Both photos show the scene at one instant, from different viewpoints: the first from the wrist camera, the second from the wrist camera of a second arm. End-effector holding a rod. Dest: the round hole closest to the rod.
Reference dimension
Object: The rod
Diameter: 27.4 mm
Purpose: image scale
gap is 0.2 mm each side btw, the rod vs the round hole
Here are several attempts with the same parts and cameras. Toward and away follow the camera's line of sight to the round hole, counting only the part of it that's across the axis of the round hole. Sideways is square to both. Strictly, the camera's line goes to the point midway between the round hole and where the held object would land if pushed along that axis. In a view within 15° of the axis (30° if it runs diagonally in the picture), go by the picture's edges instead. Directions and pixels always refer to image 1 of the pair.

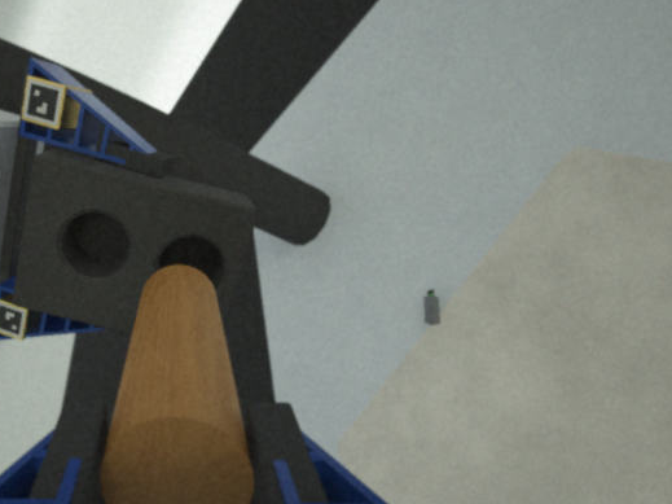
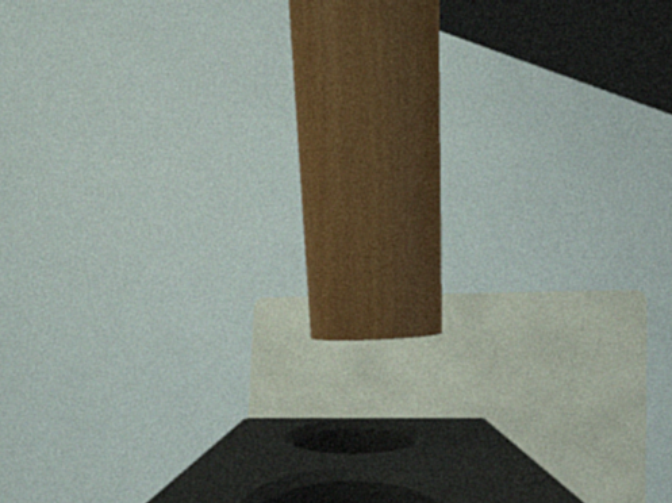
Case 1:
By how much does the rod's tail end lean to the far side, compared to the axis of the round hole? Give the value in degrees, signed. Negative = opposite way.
-3
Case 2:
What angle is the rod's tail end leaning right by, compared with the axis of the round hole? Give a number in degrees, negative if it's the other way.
-1
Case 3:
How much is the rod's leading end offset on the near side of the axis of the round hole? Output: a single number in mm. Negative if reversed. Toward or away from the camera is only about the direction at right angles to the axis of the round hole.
-3.1
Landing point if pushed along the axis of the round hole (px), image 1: (178, 278)

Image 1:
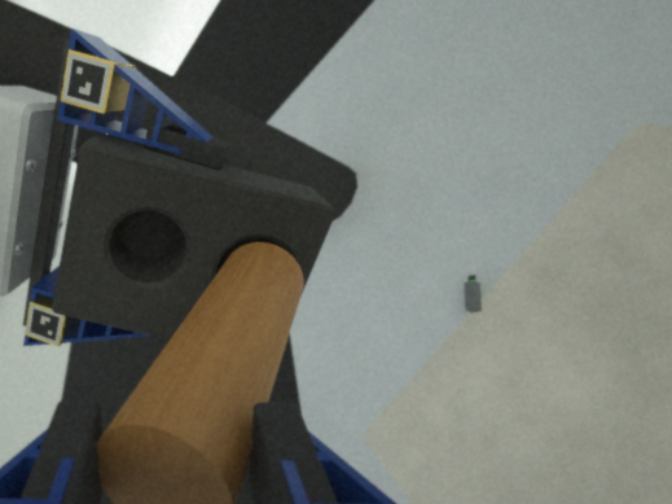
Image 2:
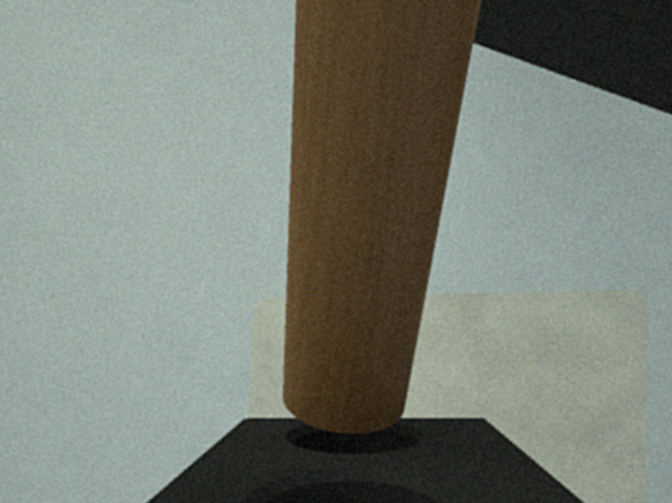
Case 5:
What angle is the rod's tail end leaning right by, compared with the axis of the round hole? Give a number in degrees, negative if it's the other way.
-20
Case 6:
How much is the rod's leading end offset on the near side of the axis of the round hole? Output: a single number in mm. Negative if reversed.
1.6
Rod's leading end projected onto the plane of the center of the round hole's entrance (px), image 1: (258, 270)

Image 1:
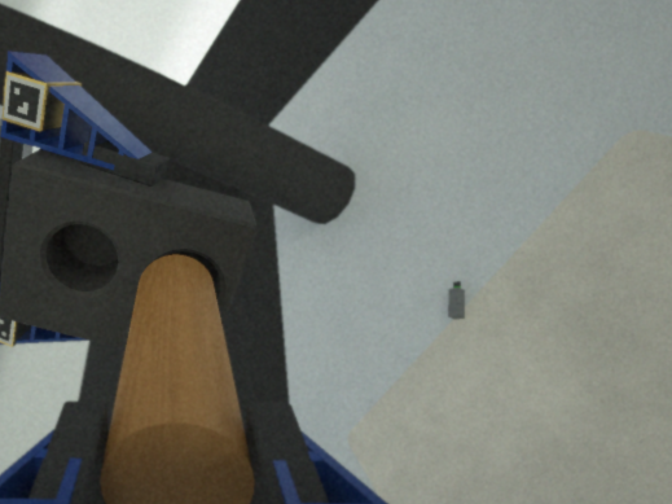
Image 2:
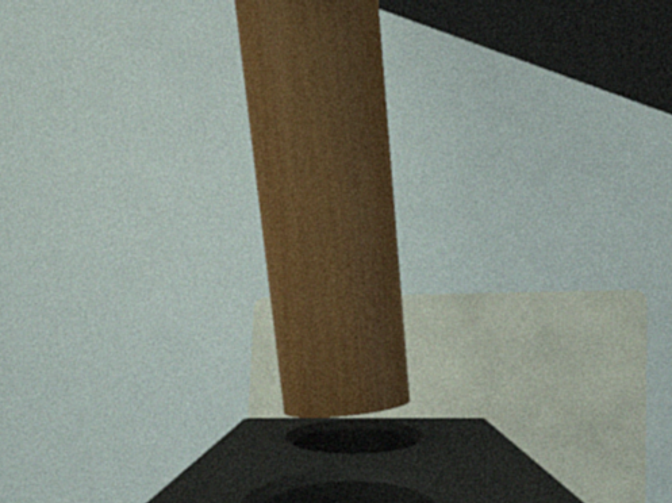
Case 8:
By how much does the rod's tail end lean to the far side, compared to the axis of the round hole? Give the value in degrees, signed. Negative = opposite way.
-5
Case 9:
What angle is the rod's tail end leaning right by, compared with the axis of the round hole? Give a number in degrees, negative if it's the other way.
3
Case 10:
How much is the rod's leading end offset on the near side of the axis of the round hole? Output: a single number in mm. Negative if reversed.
2.0
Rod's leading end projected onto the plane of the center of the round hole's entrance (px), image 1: (176, 281)

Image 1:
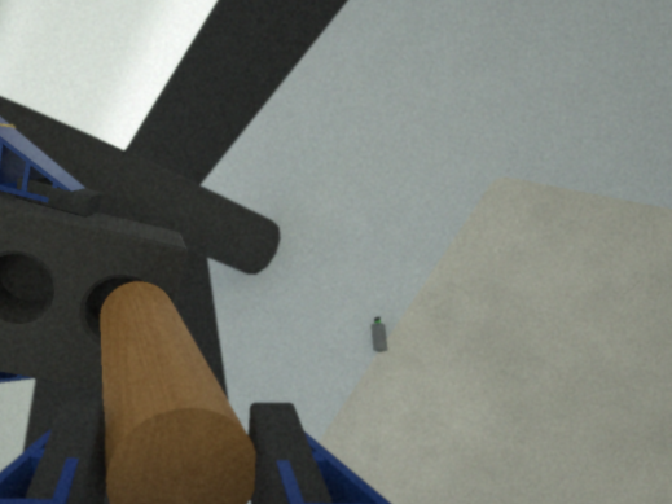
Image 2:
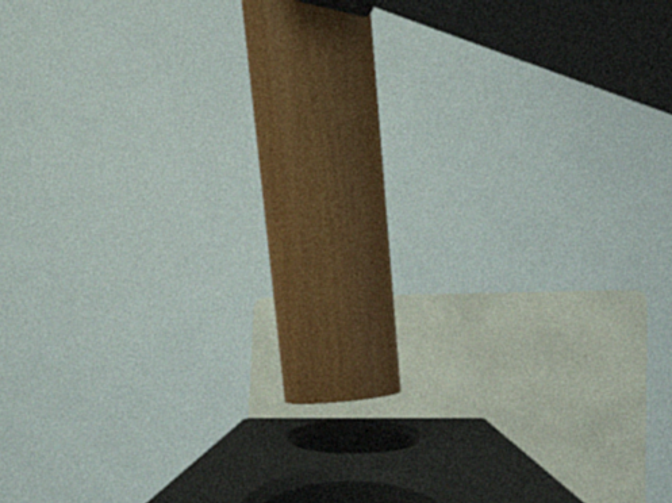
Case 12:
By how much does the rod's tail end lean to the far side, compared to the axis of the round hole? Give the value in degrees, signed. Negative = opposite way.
-4
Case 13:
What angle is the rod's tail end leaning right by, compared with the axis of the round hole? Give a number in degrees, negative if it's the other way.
5
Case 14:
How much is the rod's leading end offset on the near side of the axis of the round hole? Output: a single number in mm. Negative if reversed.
1.6
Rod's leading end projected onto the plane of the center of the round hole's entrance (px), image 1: (137, 310)

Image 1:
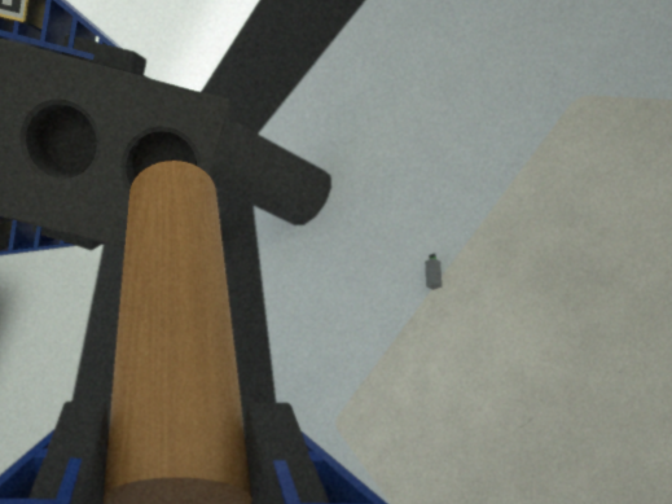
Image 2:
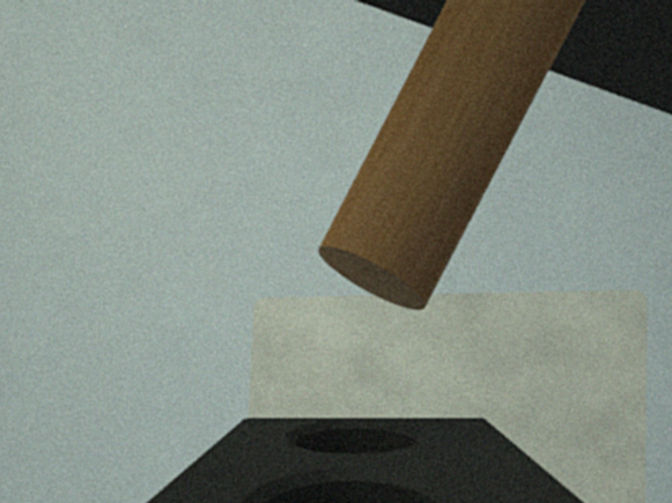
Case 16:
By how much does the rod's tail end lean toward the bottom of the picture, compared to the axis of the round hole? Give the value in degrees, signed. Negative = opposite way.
29
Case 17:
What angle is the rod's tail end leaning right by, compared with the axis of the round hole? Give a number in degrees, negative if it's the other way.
2
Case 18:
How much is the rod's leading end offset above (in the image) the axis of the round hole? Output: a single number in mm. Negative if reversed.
-5.4
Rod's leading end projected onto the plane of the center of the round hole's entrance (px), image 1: (175, 183)

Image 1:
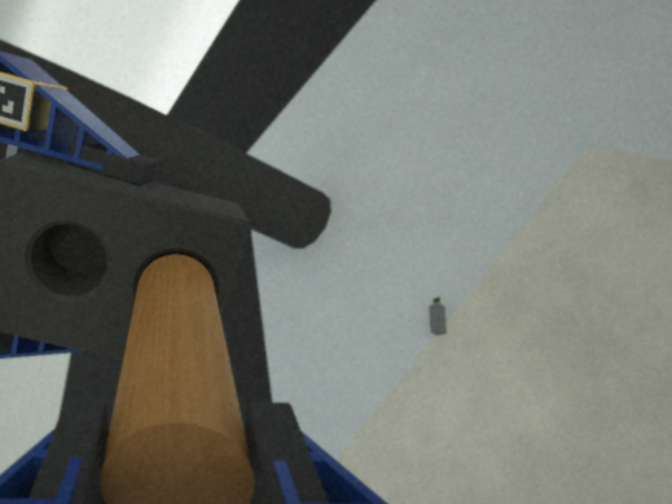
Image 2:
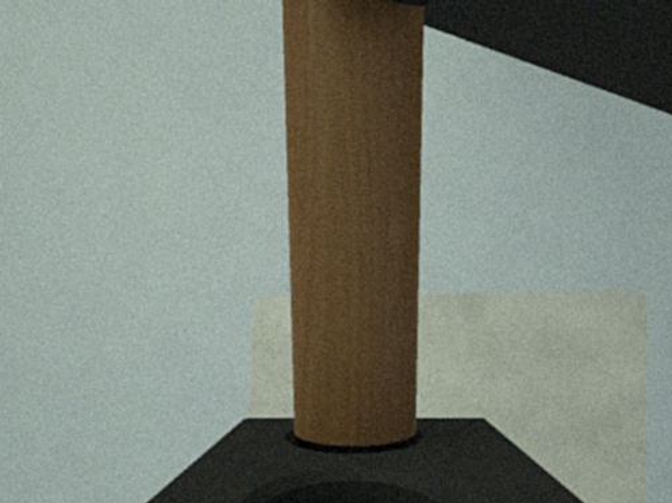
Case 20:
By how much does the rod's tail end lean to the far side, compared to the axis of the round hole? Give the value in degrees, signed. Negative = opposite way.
0
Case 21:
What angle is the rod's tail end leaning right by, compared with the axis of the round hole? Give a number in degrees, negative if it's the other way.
0
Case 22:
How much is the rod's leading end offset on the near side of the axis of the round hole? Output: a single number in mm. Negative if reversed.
-0.2
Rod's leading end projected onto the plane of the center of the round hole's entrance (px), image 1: (175, 289)
